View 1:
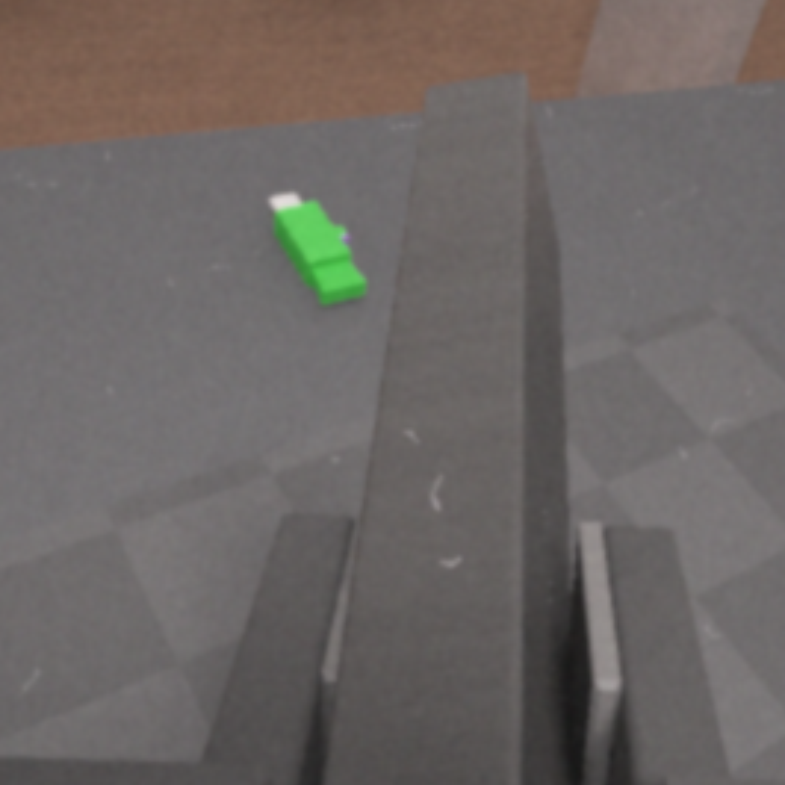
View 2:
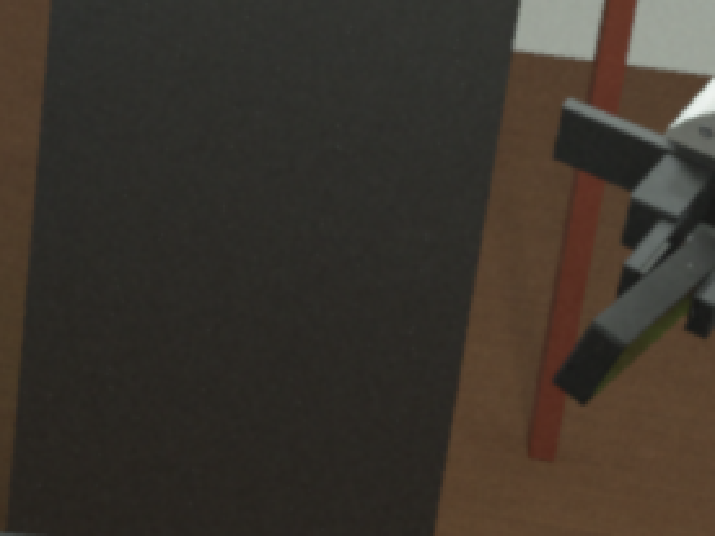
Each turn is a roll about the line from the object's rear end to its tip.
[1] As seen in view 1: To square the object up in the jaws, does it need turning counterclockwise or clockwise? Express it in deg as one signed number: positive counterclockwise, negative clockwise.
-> -13
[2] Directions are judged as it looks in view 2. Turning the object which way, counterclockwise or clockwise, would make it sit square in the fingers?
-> Counterclockwise
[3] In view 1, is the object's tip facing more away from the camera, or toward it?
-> Away
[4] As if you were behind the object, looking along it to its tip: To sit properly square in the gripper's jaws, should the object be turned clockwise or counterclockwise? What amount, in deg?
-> Clockwise, 13 degrees
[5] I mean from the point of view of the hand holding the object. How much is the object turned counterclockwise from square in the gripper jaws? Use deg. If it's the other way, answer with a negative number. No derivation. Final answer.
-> 13
